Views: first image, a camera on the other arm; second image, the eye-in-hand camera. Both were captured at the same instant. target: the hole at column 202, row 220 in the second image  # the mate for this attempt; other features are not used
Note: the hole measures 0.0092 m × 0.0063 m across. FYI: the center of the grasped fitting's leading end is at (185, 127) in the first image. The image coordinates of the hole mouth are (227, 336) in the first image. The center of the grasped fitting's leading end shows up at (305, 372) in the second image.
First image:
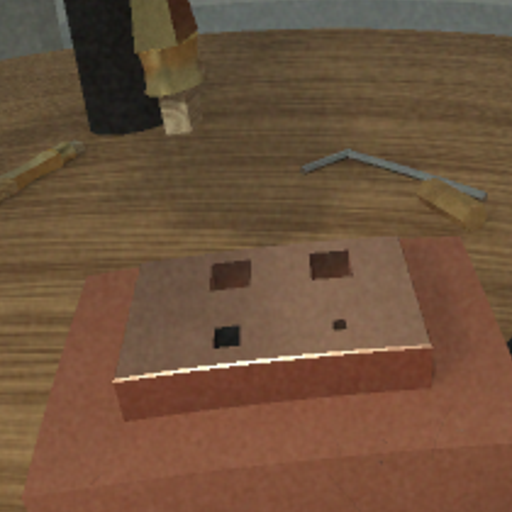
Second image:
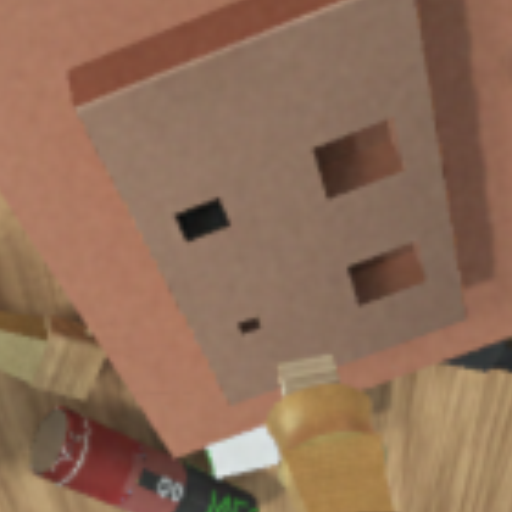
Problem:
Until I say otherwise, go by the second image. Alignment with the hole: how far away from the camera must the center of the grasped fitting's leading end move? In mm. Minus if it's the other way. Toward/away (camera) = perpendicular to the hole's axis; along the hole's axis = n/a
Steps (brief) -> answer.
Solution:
The second image: leading end at (305, 372), hole at (202, 220)
The first image: leading end at (185, 127), hole at (227, 336)
Let g be the gap along the axis, d the offset away from the second image's camera, and s the offset to the right in the second image
s ≈ 10.0 mm
In the second image it looks 23.8 mm out along the axis: 0.56 g + 0.82 d - 0.04 s = 23.8
In the first image it looks 47.7 mm out along the axis: 0.85 g - 0.11 d + 0.51 s = 47.7
Solving: g = 49.6 mm, d = -4.3 mm
So: 4.3

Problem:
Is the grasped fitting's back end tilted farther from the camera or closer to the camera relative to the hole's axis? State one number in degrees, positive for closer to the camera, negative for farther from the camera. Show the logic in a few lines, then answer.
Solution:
Leading end at (305, 372)
20 mm back along its center line: (332, 462)
If it were straight, that would be at (334, 467)
The difference has a component of 4.9 px closer to the camera
At about 4.55 px/mm, that's 4.9 / 4.55 = 1.1 mm
Its back end leans asin(1.1 / 20) = 3° that way, so its leading end points farther from the camera
So: 3
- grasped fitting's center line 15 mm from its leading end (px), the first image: (171, 63)
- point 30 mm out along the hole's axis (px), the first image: (209, 222)
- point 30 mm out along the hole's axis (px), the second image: (230, 328)
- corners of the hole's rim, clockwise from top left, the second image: (173, 214), (219, 196), (231, 225), (186, 243)
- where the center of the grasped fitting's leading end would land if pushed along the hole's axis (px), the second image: (248, 184)
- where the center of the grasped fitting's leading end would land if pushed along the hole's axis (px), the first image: (214, 315)
